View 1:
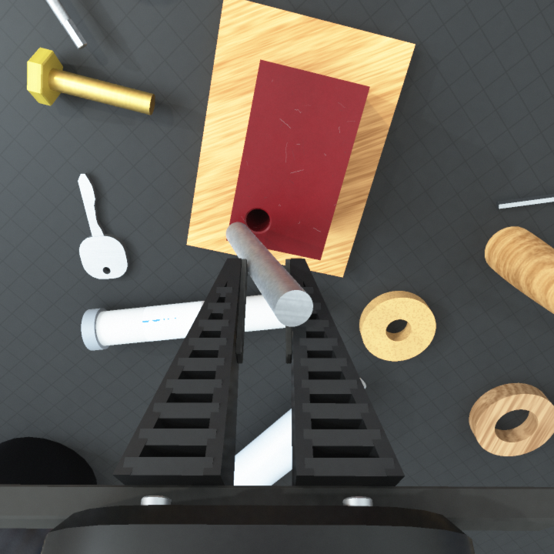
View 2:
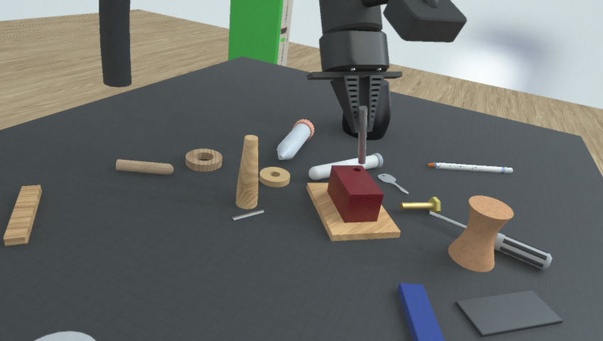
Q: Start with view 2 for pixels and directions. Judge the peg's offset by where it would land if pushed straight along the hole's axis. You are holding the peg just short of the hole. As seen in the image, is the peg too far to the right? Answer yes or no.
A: Yes
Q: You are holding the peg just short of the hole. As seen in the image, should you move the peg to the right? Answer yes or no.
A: No
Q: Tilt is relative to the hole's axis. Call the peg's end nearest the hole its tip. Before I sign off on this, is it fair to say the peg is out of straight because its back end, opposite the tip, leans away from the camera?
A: No
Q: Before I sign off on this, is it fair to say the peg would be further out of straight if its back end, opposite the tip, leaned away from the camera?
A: No
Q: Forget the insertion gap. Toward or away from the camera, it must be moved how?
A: Toward the camera
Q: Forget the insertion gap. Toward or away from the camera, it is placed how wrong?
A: Too far away from the camera
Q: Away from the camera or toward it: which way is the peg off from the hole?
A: away
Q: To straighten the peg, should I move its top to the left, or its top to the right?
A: Top to the right
